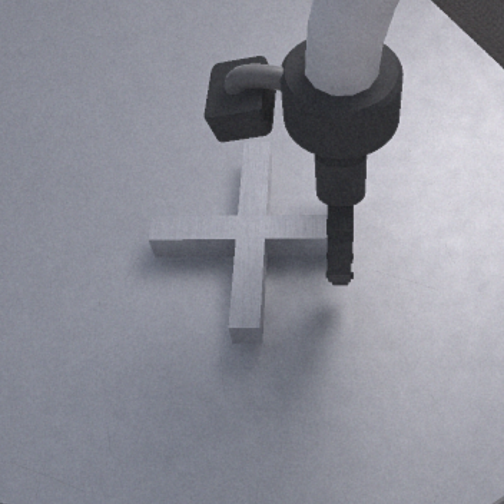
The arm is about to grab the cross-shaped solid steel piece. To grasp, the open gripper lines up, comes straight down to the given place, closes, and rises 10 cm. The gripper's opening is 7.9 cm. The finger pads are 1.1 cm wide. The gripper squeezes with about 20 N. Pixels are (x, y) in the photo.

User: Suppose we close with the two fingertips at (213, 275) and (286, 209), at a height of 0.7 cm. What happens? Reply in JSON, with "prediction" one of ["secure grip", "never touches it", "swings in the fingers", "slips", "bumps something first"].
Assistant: {"prediction": "secure grip"}
